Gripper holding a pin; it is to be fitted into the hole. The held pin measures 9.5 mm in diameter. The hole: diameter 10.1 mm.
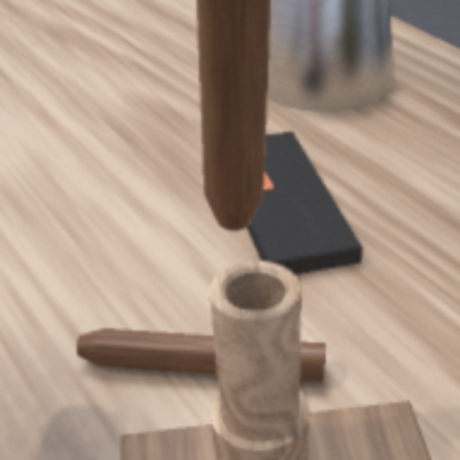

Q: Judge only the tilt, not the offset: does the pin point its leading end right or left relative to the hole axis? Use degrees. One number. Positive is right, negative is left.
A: -3

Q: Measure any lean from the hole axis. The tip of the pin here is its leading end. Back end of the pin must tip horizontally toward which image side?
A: Left

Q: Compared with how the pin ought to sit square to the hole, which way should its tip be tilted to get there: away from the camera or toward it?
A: Toward it

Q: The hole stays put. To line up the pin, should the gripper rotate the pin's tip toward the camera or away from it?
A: Rotate the tip 6° toward the camera.

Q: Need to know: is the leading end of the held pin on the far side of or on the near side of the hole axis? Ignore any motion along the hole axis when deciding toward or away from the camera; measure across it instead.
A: Far side

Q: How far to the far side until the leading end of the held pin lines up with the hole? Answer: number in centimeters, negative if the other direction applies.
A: -0.74
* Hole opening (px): (255, 287)
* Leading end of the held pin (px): (233, 219)
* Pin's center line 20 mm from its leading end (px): (233, 109)
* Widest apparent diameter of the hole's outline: 61 px
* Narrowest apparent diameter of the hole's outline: 39 px
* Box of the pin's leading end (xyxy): [216, 208, 251, 231]
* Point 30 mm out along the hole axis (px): (248, 116)
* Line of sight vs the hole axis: 51°
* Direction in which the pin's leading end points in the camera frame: [-0.05, 0.63, 0.78]
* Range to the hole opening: 12.4 cm
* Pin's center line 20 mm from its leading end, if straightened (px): (226, 102)
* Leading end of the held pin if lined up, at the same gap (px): (253, 246)
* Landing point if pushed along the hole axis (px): (236, 261)
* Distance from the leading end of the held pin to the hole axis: 0.80 cm
